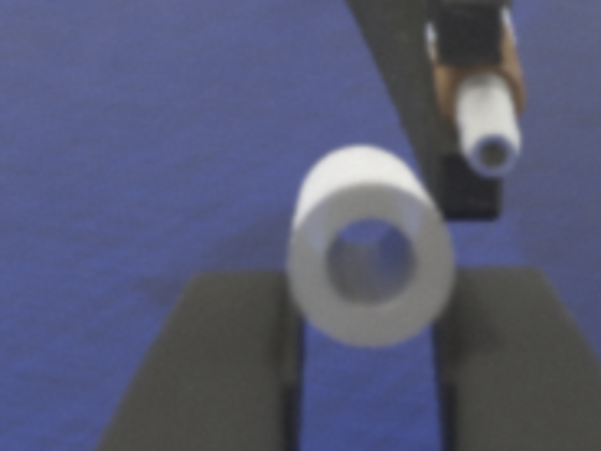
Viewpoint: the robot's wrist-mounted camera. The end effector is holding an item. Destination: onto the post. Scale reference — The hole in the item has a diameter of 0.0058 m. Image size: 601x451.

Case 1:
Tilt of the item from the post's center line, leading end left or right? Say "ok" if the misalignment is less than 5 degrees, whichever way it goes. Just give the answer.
ok
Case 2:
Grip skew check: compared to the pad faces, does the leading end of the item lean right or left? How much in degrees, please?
left, 1 degree
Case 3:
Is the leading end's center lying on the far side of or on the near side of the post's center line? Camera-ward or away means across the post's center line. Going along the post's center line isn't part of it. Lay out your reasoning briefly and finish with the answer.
Leading end at [360, 208], post at [493, 155]
Gap along the axis ≈ 15.3 mm
Pushed straight on, it lands at [360, 149]
Its miss has a component of 19.9 px to the near side
Scale that way ≈ 10.4 px/mm
Offset = 19.9 / 10.4 = 1.9 mm
Final answer: near side
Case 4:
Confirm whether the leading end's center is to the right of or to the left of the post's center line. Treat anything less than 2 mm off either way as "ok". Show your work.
Leading end at [360, 208], post at [493, 155]
Gap along the axis ≈ 15.3 mm
Pushed straight on, it lands at [360, 149]
Its miss has a component of 131.9 px left
Scale that way ≈ 10.98 px/mm
Offset = 131.9 / 10.98 = 12.0 mm
Final answer: left
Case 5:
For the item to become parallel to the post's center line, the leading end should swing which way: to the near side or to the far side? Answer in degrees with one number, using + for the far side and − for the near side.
-16
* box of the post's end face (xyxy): [470, 133, 516, 176]
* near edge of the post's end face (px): [491, 133]
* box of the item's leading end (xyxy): [299, 147, 422, 269]
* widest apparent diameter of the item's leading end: 123 px
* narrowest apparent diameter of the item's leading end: 122 px
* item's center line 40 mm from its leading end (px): [369, 256]
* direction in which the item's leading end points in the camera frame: [-0.04, -0.13, 0.99]
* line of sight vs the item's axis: 4 degrees
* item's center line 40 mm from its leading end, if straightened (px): [363, 423]
